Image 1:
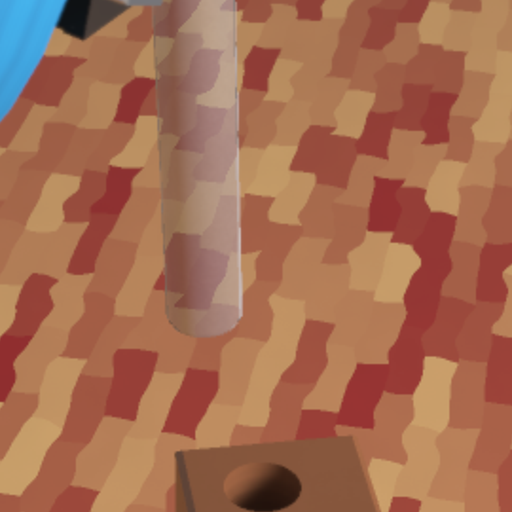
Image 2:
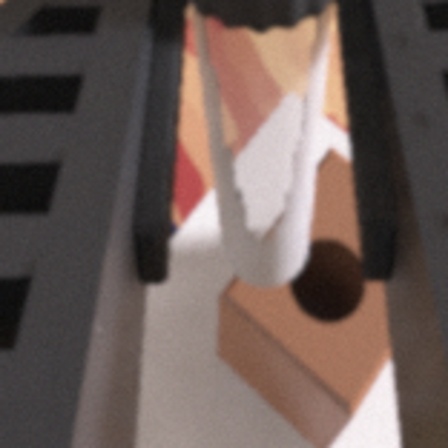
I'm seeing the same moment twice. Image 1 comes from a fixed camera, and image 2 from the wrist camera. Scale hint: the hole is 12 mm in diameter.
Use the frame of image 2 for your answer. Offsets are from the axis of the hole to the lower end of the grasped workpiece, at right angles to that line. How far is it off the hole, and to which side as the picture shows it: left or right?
10.7 mm to the left
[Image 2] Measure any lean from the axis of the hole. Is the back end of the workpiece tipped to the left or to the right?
left
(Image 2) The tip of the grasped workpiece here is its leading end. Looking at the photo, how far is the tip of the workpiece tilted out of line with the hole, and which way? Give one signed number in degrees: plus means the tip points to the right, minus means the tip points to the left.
3°
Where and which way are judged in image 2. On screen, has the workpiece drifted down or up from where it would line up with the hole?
Down
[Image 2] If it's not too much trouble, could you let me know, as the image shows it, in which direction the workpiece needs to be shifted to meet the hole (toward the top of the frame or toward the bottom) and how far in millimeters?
Toward the top of the frame, 1.8 mm
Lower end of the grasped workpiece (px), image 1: (204, 318)
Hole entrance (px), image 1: (262, 486)
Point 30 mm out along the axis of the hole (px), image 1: (266, 329)
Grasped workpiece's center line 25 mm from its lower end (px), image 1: (199, 171)
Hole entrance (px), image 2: (327, 279)
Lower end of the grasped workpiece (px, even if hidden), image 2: (264, 242)
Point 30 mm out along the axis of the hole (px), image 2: (347, 223)
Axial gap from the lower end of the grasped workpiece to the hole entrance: 27.6 mm
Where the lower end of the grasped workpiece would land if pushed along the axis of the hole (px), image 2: (257, 292)
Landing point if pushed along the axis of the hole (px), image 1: (203, 461)
